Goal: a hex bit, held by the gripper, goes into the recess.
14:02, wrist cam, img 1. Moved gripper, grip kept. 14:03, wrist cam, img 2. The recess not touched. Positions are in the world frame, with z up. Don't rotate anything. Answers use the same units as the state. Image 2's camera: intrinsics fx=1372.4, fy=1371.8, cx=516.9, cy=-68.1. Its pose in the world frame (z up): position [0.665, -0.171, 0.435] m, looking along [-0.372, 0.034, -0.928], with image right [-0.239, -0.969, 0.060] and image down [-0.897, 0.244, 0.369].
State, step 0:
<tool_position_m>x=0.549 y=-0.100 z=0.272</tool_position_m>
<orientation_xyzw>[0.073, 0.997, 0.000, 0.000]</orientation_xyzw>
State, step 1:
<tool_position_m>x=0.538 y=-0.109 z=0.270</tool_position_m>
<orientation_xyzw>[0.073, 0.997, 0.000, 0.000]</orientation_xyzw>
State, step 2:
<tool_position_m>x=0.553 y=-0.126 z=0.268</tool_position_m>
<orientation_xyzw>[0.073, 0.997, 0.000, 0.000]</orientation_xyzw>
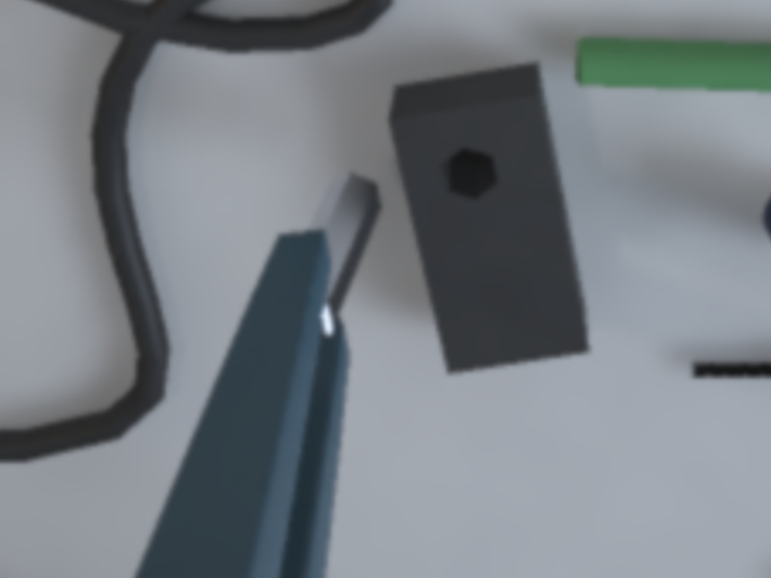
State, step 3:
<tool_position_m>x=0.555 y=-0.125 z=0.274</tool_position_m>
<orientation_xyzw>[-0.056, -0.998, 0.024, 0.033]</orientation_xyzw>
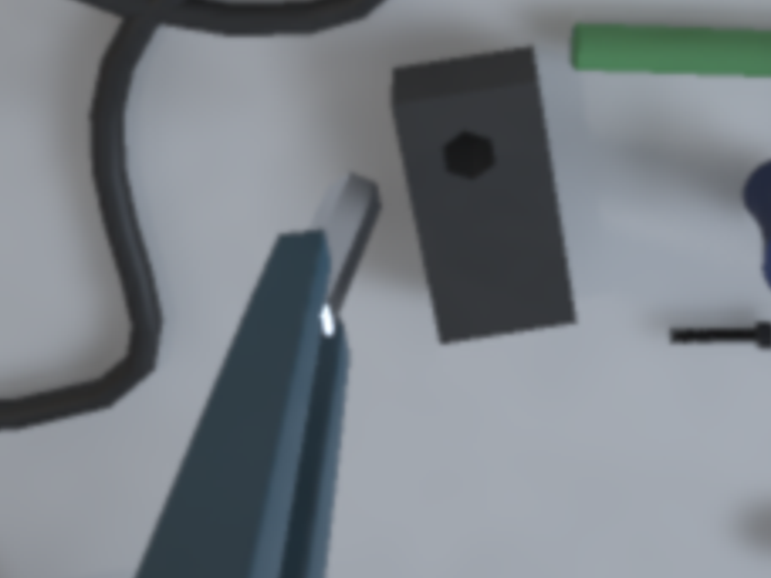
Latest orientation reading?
[-0.056, -0.998, 0.024, 0.033]
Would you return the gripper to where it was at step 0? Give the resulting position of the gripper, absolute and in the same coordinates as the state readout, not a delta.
x=0.549 y=-0.100 z=0.272
